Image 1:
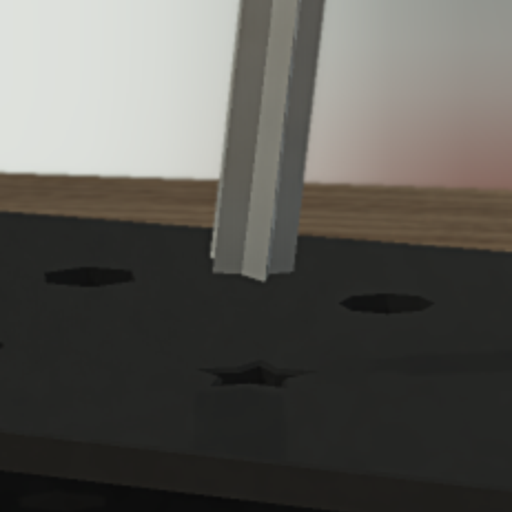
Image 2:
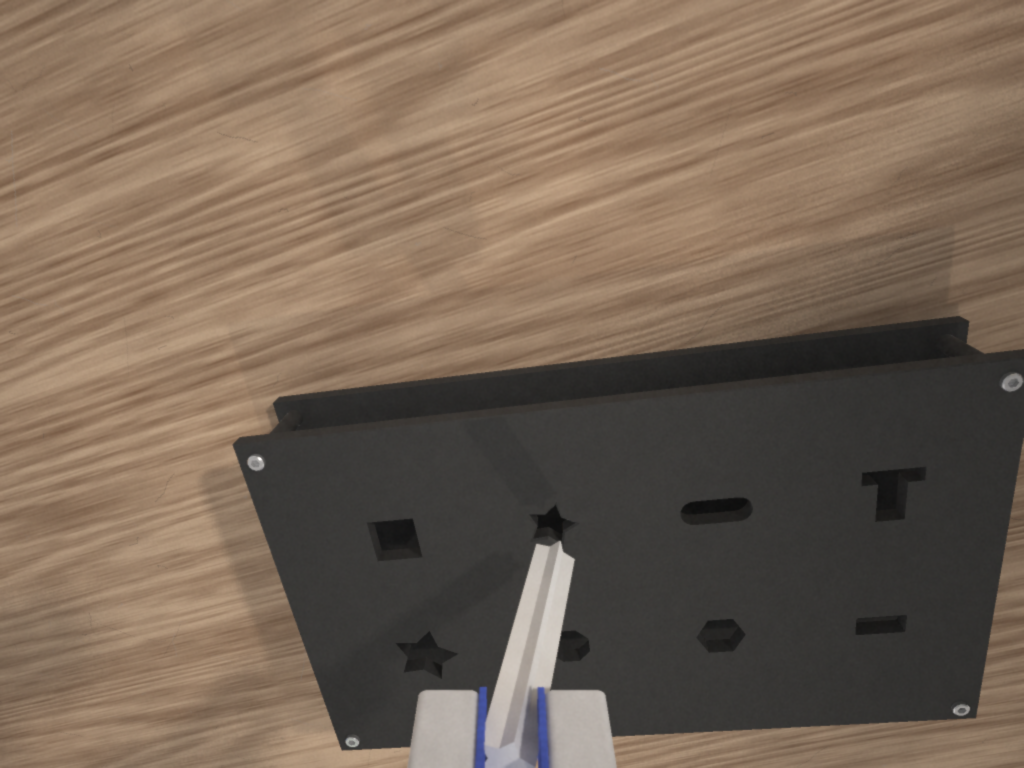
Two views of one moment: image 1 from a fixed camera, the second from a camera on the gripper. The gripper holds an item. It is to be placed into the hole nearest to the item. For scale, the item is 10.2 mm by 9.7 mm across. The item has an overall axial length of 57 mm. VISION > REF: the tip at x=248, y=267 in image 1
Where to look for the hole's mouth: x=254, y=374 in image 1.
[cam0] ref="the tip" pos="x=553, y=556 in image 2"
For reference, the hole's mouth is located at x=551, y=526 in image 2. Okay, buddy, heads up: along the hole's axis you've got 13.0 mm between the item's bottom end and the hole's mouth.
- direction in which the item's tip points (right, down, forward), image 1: [-0.10, 0.95, 0.29]
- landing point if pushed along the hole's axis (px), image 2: x=553, y=525

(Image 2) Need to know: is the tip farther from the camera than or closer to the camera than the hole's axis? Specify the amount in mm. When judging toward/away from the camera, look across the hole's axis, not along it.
closer, 0.2 mm
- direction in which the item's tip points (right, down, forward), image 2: [0.20, -0.37, 0.91]

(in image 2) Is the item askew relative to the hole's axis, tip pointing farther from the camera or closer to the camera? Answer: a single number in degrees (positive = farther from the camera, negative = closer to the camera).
0.8

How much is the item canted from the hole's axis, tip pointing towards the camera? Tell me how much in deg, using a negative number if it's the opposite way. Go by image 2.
-0.8

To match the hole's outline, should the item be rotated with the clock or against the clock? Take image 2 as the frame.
against
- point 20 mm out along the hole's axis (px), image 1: x=253, y=210

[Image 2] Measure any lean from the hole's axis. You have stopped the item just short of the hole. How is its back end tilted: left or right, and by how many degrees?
Left, 8.2°
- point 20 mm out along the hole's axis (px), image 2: x=550, y=575
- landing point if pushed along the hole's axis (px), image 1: x=248, y=374

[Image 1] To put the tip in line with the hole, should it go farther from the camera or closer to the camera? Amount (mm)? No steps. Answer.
closer, 0.2 mm

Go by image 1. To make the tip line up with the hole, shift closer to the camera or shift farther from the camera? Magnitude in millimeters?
closer, 0.2 mm
